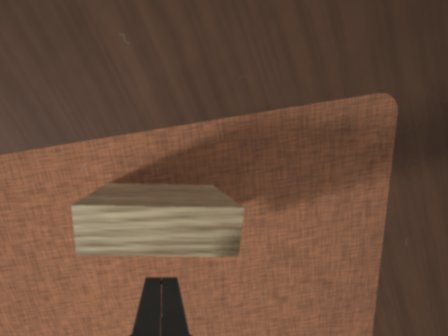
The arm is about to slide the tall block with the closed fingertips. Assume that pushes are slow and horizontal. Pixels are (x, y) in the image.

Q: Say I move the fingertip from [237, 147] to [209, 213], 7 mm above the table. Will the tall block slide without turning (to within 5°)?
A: No
